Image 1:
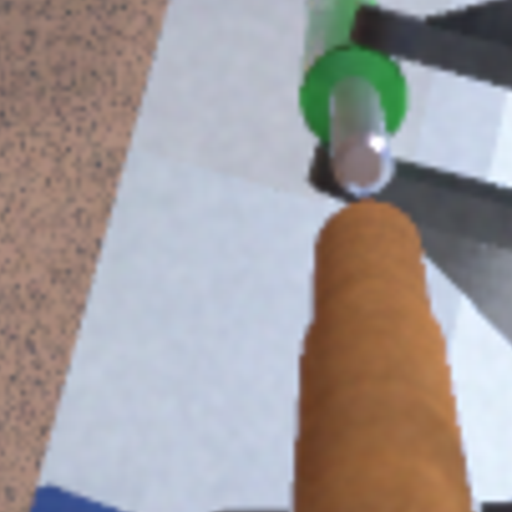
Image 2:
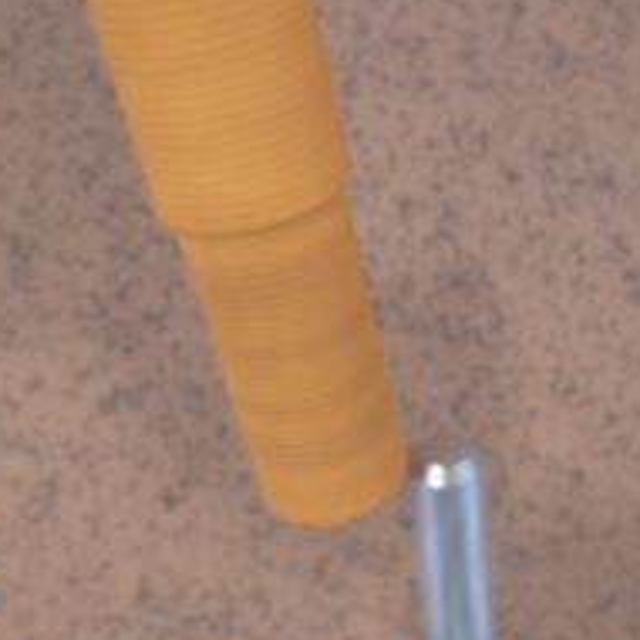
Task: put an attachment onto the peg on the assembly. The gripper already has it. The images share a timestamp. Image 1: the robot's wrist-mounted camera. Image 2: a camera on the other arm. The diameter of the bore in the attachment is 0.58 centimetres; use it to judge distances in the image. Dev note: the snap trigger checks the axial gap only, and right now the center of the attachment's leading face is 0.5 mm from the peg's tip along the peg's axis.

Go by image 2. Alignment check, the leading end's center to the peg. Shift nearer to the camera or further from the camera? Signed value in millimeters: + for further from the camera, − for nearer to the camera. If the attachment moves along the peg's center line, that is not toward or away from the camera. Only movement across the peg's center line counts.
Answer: 1.5
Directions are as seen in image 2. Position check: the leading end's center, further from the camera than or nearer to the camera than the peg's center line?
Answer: nearer
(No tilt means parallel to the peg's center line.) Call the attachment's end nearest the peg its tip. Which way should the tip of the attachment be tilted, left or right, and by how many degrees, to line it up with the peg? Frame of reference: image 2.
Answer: Left, 5 degrees
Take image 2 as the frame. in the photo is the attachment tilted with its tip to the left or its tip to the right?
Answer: right
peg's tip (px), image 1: [363, 165]
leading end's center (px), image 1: [368, 253]
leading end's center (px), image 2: [336, 473]
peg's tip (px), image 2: [444, 448]
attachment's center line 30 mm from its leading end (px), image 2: [211, 27]
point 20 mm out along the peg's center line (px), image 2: [420, 178]
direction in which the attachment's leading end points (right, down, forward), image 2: [0.16, 0.87, 0.47]
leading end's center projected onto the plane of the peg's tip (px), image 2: [336, 479]
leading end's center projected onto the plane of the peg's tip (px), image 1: [367, 251]
